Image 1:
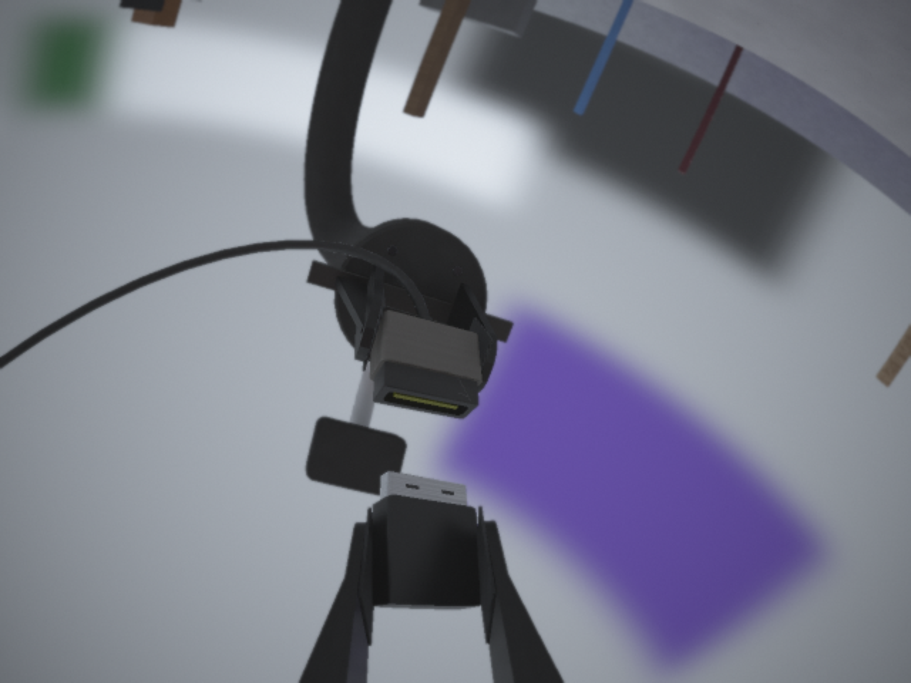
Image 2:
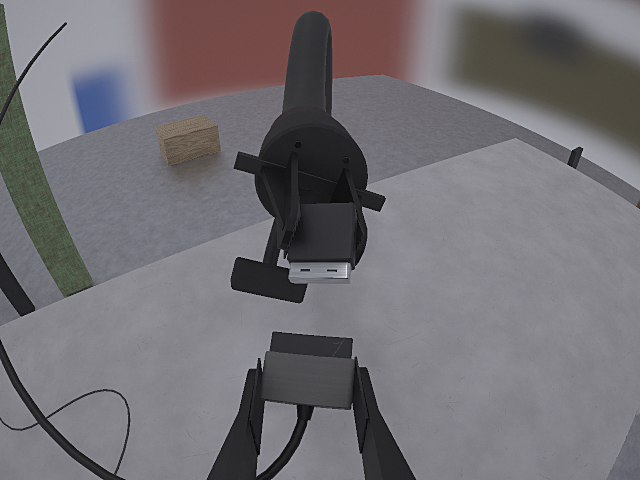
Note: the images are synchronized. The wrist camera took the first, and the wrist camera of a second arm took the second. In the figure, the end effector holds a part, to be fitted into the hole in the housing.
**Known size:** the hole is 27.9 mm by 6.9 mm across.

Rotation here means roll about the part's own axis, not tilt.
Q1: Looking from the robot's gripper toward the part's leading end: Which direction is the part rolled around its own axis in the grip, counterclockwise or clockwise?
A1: clockwise

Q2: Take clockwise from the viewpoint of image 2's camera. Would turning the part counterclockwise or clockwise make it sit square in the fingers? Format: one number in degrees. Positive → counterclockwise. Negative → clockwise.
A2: -30

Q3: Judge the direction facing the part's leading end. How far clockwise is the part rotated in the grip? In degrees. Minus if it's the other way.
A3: -30
